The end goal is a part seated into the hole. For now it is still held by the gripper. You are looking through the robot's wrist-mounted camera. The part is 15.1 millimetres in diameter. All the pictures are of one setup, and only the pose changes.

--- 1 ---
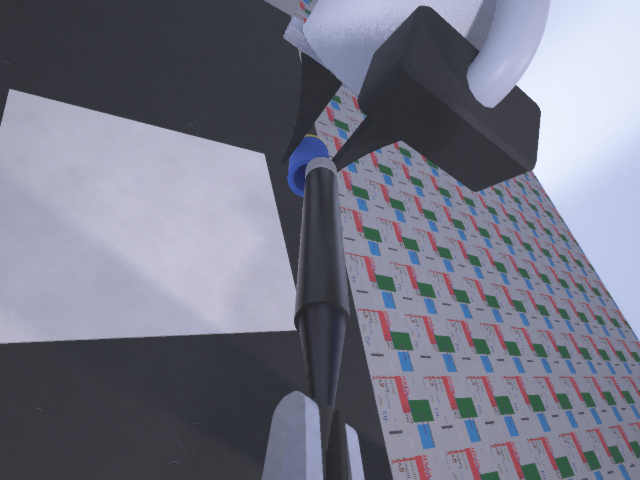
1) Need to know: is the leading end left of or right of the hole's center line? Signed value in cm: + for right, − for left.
+0.60

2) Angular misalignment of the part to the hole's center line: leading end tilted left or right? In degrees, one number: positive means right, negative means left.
+1

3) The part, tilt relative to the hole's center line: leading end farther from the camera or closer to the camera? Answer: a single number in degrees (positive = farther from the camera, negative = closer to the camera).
+3

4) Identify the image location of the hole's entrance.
(309, 179)

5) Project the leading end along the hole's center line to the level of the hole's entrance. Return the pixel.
(321, 169)

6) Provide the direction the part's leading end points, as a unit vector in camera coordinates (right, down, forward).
[0.00, -0.55, 0.84]

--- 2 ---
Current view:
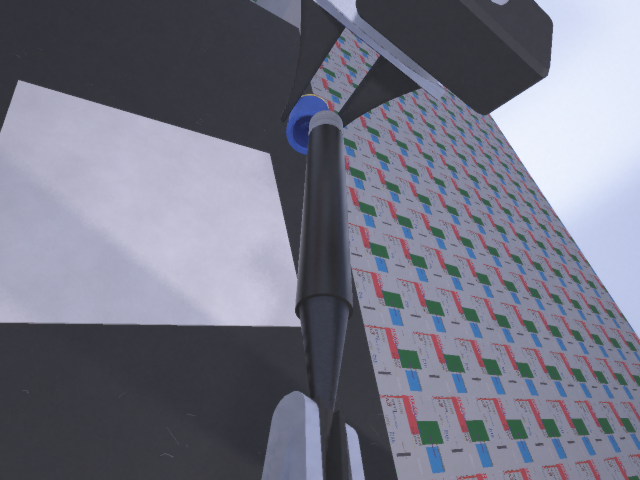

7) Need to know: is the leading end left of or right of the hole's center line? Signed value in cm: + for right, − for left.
+0.80

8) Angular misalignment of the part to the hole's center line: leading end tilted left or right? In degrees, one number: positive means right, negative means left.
+1

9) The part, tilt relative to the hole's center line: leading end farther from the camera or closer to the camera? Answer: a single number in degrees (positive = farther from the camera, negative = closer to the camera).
-11

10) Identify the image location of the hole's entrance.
(308, 133)

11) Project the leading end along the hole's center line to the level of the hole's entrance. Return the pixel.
(325, 119)

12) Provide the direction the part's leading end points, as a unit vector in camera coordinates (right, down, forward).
[0.02, -0.69, 0.72]

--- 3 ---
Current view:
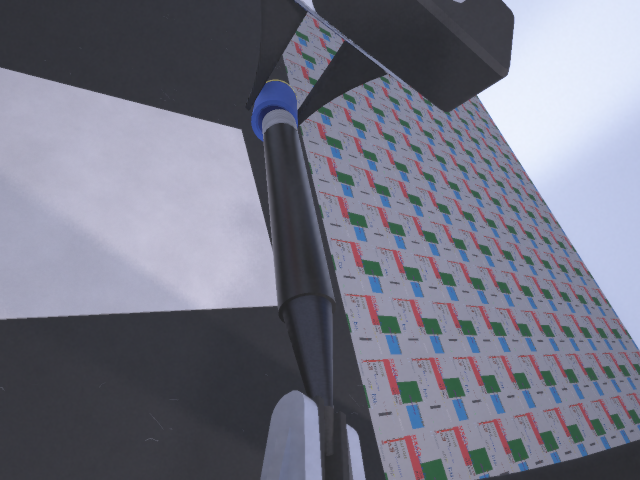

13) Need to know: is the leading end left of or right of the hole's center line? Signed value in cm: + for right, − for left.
+0.20

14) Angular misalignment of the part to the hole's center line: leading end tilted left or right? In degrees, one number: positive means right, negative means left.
-6

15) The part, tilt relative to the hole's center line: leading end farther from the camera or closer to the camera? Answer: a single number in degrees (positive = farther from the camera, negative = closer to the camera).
-6

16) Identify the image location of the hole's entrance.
(274, 123)

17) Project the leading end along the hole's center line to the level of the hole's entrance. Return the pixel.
(279, 118)

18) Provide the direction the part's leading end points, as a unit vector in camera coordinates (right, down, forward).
[-0.15, -0.69, 0.71]

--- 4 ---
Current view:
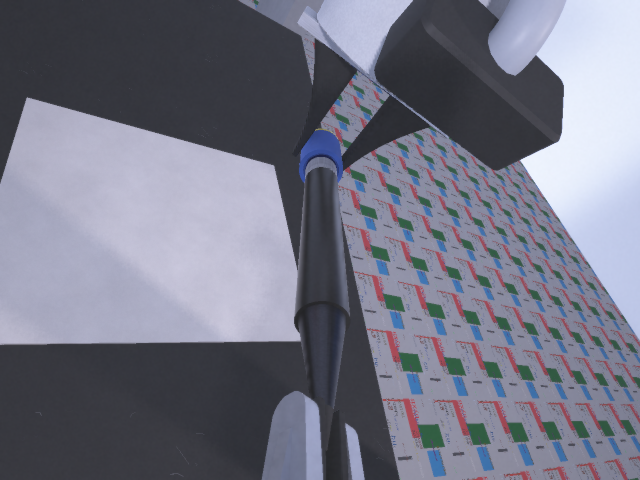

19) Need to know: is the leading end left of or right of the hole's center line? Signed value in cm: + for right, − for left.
0.00

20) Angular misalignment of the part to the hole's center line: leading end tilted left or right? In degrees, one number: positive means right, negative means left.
0

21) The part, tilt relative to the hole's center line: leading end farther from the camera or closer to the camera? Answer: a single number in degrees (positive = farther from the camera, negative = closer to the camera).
0

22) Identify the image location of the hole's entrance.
(321, 170)

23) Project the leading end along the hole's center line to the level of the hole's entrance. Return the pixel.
(321, 170)

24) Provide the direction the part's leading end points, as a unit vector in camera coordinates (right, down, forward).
[0.00, -0.55, 0.84]

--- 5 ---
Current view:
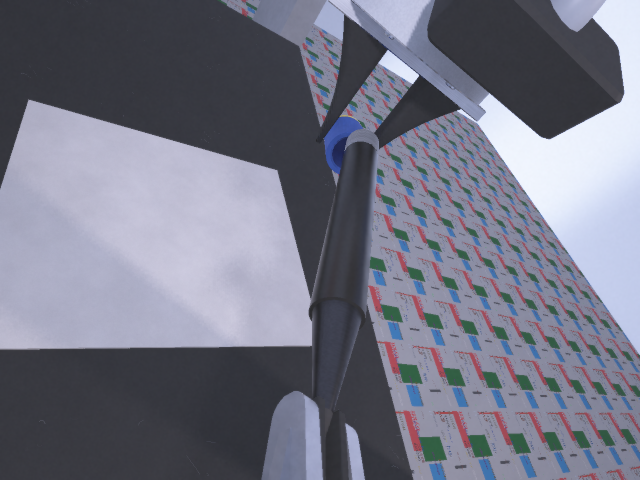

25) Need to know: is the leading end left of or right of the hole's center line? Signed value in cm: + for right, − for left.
+0.77

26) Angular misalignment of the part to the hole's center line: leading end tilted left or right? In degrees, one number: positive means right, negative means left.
+12

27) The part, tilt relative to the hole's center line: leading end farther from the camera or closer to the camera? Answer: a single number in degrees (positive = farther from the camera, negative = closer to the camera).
-5

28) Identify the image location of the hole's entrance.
(348, 154)

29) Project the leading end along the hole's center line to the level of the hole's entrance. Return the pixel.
(362, 142)

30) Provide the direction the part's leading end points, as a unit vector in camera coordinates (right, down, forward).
[0.15, -0.63, 0.76]

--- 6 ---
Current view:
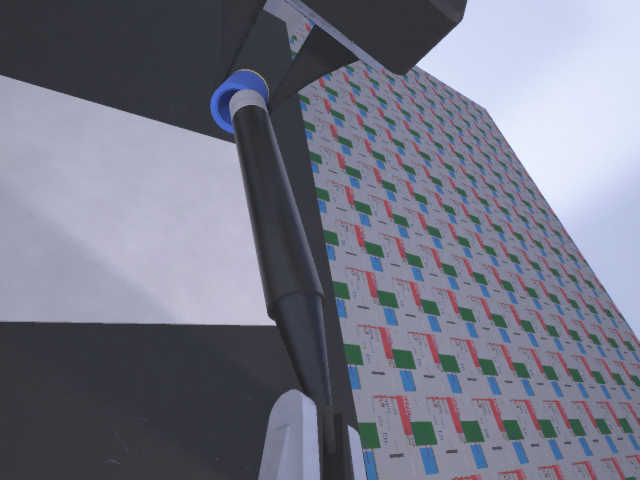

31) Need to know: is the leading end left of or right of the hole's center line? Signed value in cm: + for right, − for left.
+0.56

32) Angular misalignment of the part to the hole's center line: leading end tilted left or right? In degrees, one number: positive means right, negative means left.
-14

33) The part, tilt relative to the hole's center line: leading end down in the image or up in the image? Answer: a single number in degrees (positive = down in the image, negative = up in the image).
-15

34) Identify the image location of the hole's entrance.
(235, 109)

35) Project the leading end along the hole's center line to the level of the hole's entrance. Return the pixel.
(248, 103)

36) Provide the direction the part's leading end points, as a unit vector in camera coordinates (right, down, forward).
[-0.25, -0.73, 0.64]

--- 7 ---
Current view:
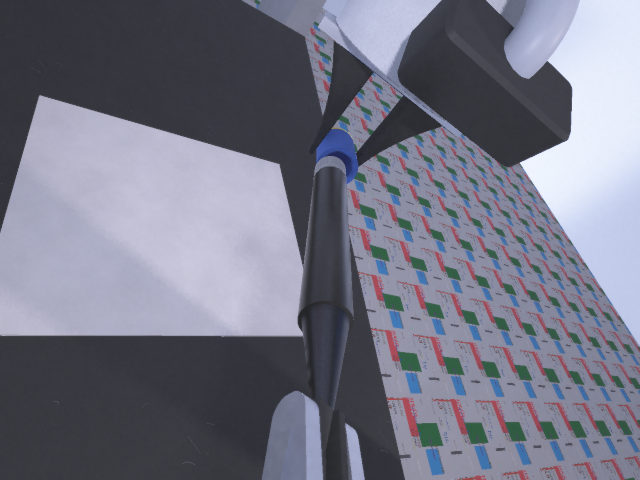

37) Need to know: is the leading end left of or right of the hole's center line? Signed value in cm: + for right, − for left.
-0.35

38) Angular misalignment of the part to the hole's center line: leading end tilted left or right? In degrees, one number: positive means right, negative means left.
+2

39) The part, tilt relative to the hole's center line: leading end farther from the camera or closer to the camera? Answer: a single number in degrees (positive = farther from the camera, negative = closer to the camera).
0

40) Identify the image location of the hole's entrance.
(337, 167)

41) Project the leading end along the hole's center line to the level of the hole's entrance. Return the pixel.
(329, 162)

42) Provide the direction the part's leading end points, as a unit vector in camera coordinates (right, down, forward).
[0.04, -0.55, 0.83]

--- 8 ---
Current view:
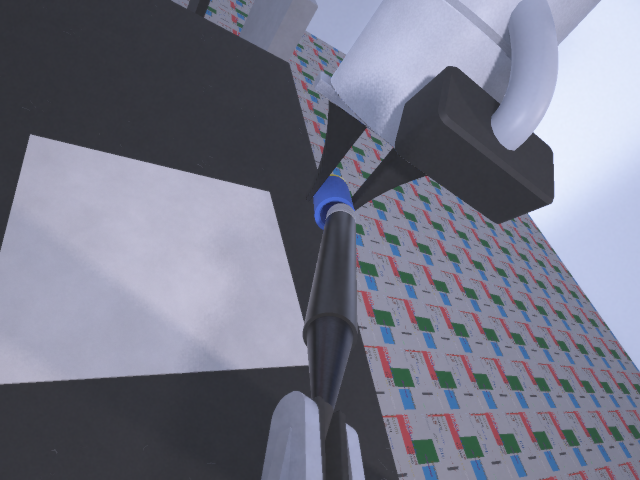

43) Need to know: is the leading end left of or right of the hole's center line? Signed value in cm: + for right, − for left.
+0.31

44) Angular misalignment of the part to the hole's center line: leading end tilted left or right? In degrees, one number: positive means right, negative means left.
+5

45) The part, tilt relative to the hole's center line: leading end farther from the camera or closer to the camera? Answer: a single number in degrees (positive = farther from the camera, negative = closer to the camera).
+10

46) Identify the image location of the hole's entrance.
(334, 215)

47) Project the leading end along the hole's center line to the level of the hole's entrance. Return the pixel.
(340, 211)

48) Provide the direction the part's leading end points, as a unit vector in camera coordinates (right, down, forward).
[0.08, -0.37, 0.92]
